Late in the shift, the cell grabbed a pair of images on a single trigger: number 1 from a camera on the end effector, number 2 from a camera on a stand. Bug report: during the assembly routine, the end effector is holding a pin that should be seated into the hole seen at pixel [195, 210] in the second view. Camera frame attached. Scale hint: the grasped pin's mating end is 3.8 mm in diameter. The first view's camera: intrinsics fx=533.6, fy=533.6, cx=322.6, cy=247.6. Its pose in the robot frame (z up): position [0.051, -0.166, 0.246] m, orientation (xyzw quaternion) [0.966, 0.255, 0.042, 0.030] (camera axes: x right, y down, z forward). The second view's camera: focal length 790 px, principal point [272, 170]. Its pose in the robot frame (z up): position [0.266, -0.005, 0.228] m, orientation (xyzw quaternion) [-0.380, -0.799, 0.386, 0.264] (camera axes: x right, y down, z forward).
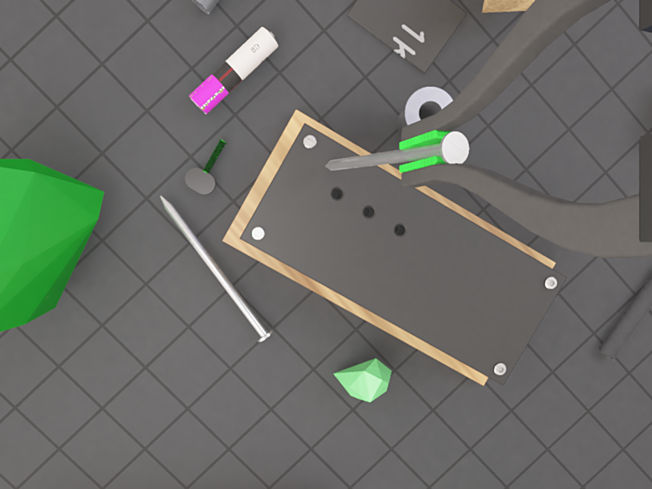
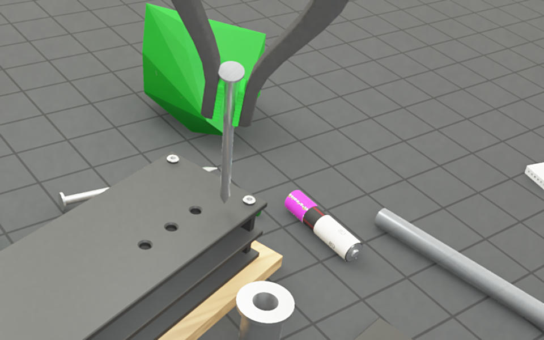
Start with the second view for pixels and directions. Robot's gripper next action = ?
Swing the pin's rear end 2° to the right and 21° further from the camera, pivoting on its tip. Move the pin 11.0 mm to the left and 3.8 mm nearer to the camera. Then guide it straight in.
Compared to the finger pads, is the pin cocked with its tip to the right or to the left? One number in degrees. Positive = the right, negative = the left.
5
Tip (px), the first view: [325, 166]
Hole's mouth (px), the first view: [337, 193]
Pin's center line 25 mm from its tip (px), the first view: [356, 162]
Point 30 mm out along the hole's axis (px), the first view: [345, 191]
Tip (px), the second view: [224, 203]
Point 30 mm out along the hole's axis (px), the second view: [201, 147]
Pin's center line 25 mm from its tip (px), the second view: [226, 167]
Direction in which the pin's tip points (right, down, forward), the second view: [-0.08, 0.57, 0.82]
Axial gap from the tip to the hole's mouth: 2.1 mm
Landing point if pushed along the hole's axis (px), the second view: [223, 207]
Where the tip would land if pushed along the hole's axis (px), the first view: [325, 166]
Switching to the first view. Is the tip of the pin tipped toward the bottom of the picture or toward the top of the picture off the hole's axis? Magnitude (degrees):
1° up
